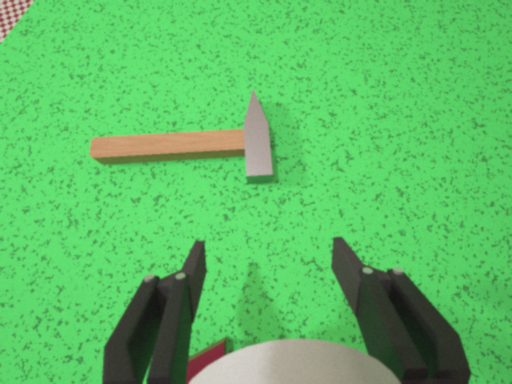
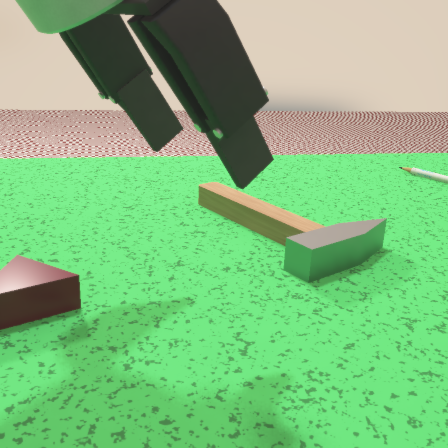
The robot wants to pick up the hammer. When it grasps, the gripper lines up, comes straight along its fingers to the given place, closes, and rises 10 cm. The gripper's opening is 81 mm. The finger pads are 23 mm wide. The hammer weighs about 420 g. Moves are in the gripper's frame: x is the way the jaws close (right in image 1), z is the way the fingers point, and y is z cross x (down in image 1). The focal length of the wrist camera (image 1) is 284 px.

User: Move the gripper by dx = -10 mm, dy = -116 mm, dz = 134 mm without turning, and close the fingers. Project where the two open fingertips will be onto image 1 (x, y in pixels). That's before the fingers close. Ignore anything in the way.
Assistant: [206, 75] and [290, 73]

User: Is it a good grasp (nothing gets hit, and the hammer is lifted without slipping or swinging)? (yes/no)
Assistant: no

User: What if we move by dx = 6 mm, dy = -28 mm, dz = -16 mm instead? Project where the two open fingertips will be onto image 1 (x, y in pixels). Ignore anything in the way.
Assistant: [209, 227] and [354, 223]

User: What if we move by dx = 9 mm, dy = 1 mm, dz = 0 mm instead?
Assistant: [219, 257] and [345, 254]
